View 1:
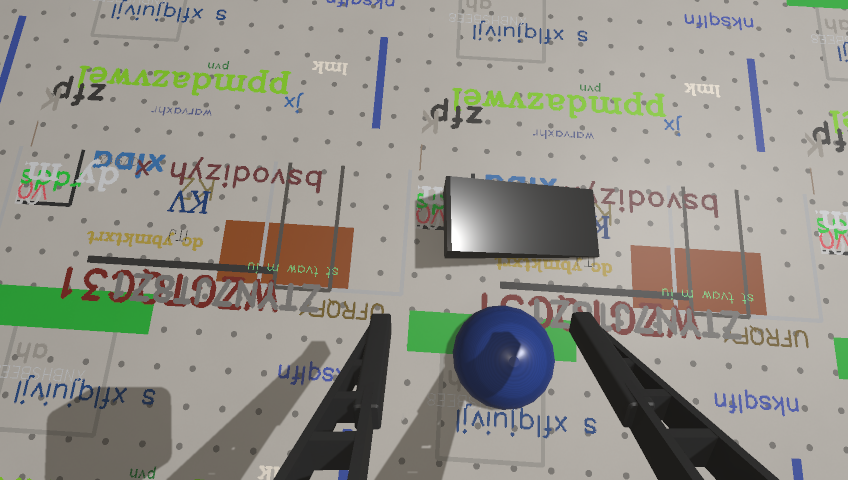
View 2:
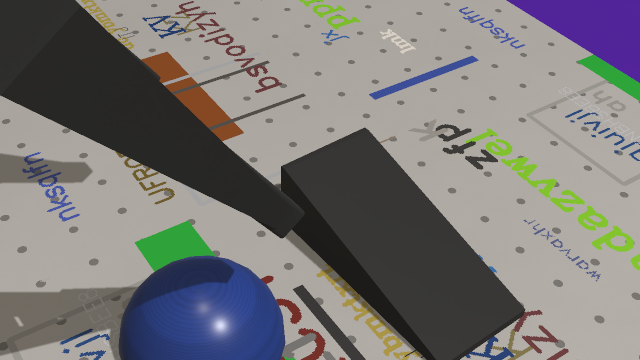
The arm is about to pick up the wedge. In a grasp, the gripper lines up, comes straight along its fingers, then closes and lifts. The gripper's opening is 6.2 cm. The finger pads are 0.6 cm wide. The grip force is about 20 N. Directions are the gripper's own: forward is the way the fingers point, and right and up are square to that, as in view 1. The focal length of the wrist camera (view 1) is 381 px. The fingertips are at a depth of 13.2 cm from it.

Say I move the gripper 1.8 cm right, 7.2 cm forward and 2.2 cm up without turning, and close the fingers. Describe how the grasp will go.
A finger hits the wedge on the way in.
